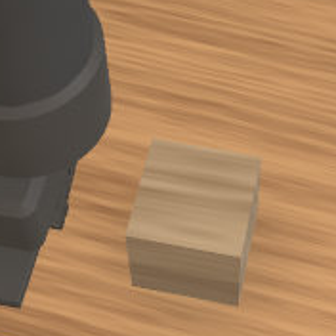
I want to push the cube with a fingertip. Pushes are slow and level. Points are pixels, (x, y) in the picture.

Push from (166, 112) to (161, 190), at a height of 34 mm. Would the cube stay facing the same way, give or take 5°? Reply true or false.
false
